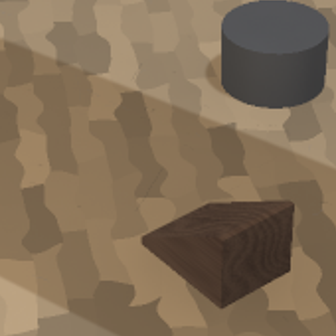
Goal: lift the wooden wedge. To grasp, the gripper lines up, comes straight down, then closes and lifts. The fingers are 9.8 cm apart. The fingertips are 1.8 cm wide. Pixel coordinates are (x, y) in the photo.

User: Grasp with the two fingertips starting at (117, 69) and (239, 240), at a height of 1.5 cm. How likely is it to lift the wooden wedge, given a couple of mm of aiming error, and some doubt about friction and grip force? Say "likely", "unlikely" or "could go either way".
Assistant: unlikely
